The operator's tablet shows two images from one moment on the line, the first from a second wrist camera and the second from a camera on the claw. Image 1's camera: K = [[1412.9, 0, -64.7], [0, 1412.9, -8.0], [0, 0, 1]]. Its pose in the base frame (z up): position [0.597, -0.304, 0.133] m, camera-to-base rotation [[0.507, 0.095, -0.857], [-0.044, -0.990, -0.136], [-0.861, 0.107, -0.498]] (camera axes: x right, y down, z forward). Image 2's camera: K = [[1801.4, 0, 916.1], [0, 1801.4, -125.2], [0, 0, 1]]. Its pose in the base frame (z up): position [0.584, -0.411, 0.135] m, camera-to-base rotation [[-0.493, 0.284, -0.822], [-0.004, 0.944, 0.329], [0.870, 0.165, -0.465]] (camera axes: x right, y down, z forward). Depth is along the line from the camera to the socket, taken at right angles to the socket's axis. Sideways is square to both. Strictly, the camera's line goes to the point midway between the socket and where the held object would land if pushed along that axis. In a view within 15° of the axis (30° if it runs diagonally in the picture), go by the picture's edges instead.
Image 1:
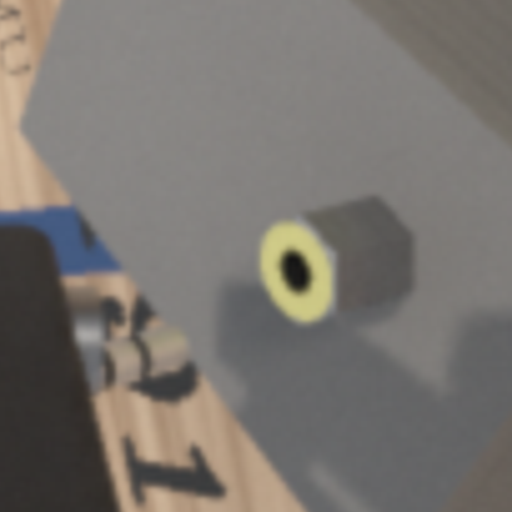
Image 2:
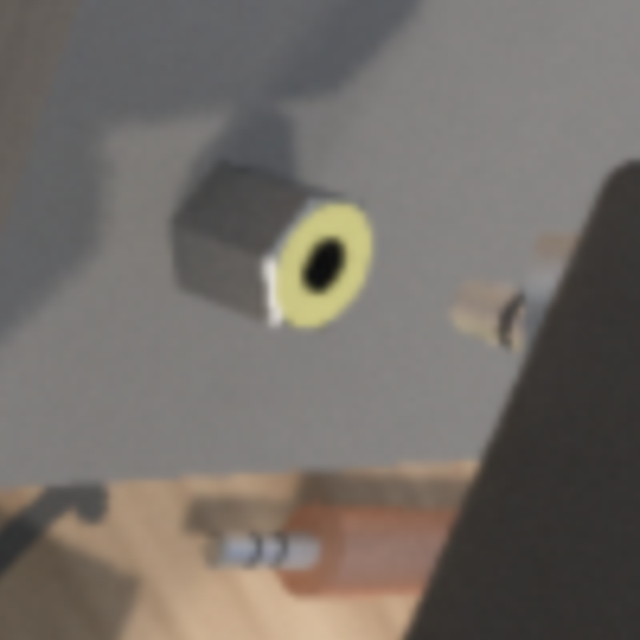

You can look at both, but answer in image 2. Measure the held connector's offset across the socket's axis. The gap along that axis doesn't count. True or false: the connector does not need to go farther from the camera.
False
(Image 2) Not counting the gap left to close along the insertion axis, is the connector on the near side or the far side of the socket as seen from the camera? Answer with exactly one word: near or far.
near
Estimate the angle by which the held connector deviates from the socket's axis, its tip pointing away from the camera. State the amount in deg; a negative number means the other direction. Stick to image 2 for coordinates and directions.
0.0
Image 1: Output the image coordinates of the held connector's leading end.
[179, 343]
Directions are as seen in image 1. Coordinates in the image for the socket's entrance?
[295, 271]
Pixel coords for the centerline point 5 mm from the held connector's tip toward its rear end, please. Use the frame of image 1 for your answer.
[129, 358]
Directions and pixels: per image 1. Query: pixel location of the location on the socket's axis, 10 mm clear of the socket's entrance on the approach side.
[207, 296]
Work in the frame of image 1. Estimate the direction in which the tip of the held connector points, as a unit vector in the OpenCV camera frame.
[0.86, -0.11, 0.50]
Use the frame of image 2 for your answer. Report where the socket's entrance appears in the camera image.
[324, 265]
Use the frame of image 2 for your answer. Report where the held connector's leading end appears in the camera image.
[465, 301]
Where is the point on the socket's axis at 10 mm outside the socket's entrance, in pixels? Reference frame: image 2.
[434, 306]
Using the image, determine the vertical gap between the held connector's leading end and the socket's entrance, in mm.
14.3
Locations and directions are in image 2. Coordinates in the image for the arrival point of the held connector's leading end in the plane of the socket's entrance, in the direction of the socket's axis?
[302, 241]
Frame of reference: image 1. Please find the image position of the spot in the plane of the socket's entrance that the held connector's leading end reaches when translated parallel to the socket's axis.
[309, 305]
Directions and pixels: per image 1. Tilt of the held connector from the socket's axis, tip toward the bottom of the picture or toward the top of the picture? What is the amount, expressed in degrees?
0.0 degrees
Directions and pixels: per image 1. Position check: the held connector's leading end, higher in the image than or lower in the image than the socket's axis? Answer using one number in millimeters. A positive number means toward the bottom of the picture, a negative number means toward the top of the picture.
3.0
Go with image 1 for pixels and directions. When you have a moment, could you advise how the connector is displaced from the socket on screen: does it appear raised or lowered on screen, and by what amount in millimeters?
Lowered, 3.0 mm
